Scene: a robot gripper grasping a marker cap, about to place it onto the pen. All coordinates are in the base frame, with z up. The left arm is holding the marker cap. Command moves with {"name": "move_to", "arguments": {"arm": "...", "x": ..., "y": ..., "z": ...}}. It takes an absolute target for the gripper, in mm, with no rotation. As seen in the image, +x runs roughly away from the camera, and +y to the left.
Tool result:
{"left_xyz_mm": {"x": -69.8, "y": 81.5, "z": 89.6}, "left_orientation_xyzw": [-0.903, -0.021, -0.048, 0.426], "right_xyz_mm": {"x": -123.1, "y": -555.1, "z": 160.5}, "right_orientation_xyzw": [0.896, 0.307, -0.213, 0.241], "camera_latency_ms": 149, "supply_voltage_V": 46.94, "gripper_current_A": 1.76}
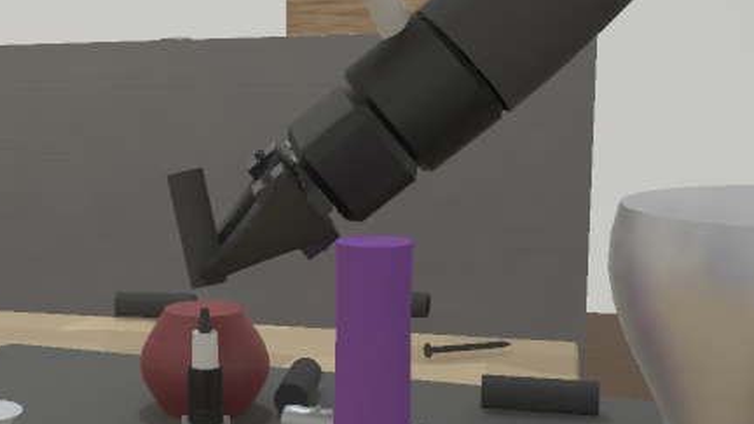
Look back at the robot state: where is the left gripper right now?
{"x": -69.8, "y": 81.5, "z": 89.6}
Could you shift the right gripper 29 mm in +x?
{"name": "move_to", "arguments": {"arm": "right", "x": -94.1, "y": -555.1, "z": 160.5}}
